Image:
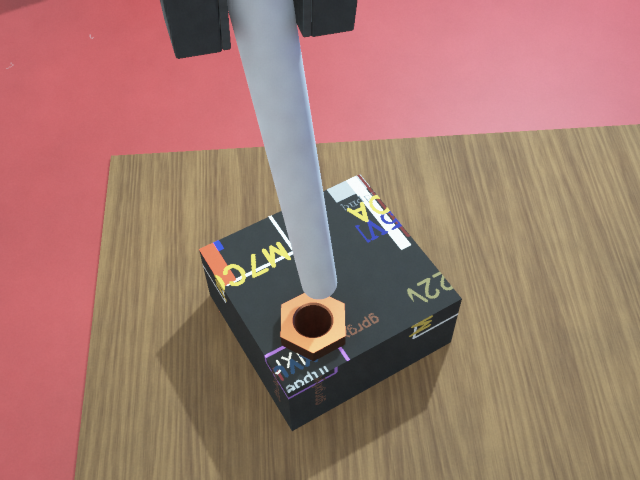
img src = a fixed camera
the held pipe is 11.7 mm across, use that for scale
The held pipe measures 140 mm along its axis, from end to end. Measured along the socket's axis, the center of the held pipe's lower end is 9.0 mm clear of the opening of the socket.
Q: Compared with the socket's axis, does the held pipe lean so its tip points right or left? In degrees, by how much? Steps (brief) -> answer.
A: Tip at (319, 282)
50 mm back along its center line: (304, 211)
If it were straight, that would be at (316, 183)
The difference has a component of 13.3 px left
At about 3.69 px/mm, that's 13.3 / 3.69 = 3.6 mm
Its top leans asin(3.6 / 50) = 4° that way, so its tip points right
Answer: right, 4°
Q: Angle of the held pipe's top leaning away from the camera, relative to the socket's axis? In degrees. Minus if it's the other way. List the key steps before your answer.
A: Tip at (319, 282)
50 mm back along its center line: (304, 211)
If it were straight, that would be at (316, 183)
The difference has a component of 25.4 px towards the camera
At about 2.88 px/mm, that's 25.4 / 2.88 = 8.8 mm
Its top leans asin(8.8 / 50) = 10° that way, so its tip points away from the camera
Answer: -10
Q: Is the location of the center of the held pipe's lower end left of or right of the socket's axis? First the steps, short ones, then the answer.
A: Tip at (319, 282), socket at (313, 320)
Gap along the axis ≈ 9.0 mm
Pushed straight in, it lands at (319, 297)
Its miss has a component of 7.6 px right
Scale that way ≈ 3.02 px/mm
Offset = 7.6 / 3.02 = 2.5 mm
Answer: right
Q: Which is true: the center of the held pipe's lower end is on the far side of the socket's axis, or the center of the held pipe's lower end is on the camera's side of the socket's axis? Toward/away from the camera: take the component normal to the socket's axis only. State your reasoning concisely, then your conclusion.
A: Tip at (319, 282), socket at (313, 320)
Gap along the axis ≈ 9.0 mm
Pushed straight in, it lands at (319, 297)
Its miss has a component of 22.4 px away from the camera
Scale that way ≈ 2.59 px/mm
Offset = 22.4 / 2.59 = 8.6 mm
Answer: far side
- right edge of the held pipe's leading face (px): (337, 281)
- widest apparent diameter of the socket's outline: 37 px
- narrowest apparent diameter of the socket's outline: 32 px
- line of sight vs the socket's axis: 30°
